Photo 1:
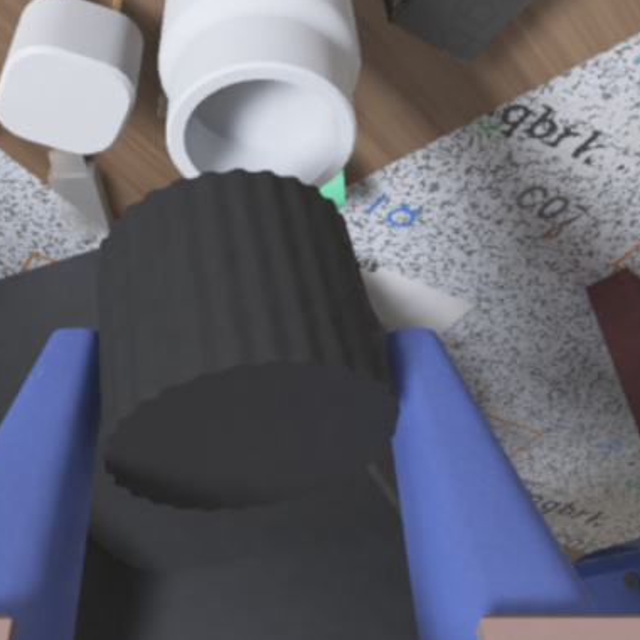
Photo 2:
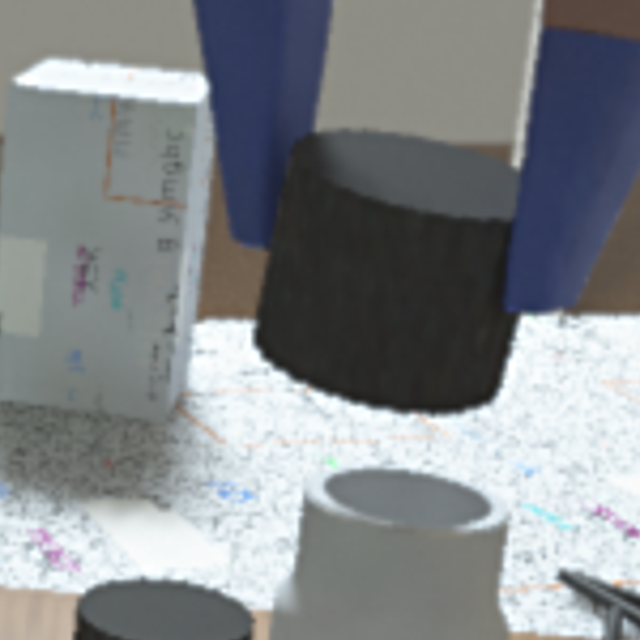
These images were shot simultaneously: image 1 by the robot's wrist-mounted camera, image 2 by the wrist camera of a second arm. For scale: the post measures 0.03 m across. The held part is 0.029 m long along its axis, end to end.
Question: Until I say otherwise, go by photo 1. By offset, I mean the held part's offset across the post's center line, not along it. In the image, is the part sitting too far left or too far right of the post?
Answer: Left
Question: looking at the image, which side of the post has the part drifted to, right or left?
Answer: left
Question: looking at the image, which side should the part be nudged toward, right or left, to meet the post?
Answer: right
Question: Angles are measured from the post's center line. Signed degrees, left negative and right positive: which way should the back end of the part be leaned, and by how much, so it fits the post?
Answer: -8°
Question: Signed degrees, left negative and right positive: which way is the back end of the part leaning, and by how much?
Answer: +8°
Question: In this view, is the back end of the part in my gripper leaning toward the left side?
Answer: No
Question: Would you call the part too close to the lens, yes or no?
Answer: No
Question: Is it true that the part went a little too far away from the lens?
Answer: Yes
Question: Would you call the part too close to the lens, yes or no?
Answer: No
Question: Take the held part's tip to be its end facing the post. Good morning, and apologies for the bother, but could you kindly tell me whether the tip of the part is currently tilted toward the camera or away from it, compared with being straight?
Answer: Toward
